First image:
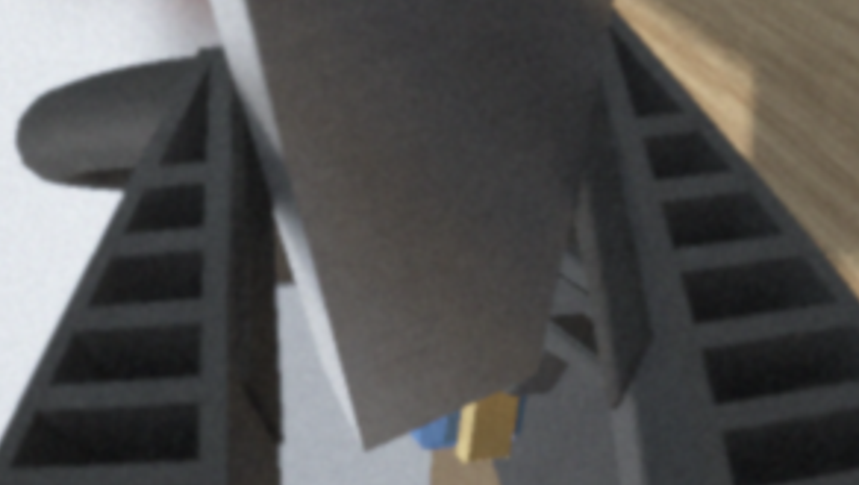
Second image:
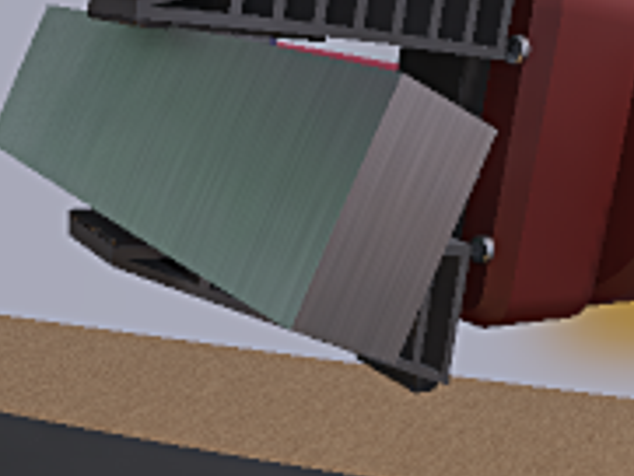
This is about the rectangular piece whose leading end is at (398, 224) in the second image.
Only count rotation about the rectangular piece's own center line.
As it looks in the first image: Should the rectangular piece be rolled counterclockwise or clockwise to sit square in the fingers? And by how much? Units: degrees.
clockwise, 19.9°
